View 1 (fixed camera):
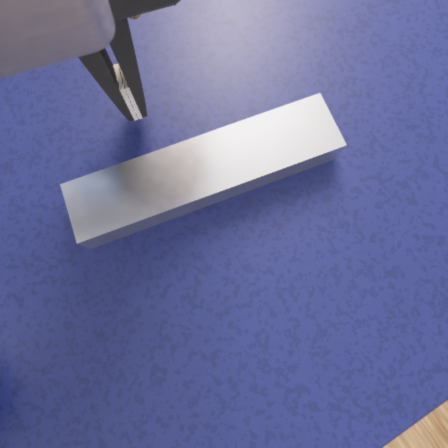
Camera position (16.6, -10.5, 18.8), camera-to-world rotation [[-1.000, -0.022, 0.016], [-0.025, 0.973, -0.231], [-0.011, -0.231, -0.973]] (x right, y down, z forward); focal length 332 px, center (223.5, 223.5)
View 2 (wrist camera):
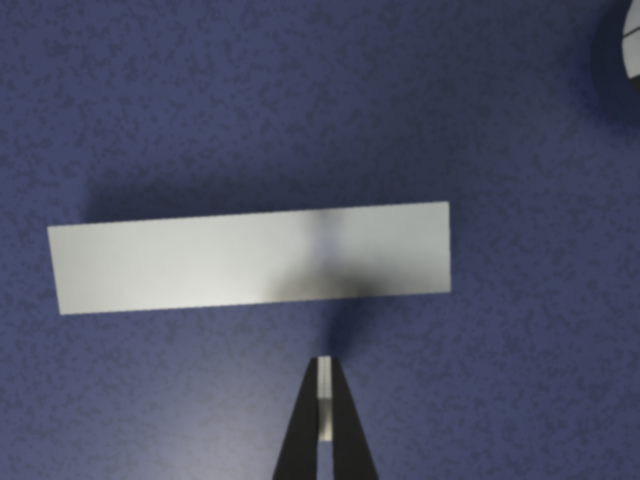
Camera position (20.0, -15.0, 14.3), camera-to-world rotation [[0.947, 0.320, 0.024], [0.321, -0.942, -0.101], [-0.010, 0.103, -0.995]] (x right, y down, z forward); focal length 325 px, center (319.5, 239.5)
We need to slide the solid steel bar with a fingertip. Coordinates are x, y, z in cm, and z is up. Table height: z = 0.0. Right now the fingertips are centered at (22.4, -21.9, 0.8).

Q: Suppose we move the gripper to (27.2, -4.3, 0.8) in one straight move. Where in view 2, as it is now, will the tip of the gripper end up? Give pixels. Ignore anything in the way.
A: (590, 0)

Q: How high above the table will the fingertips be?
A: 0.8 cm

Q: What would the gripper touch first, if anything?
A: The solid steel bar
